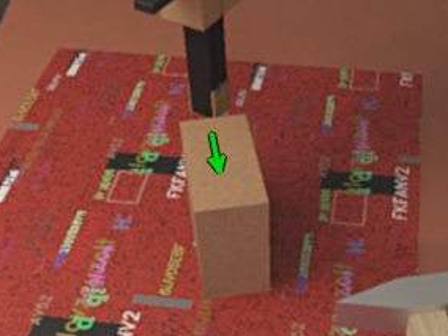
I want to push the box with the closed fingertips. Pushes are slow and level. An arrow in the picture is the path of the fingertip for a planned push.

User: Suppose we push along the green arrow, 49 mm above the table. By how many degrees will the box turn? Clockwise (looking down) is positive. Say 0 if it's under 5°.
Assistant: 0
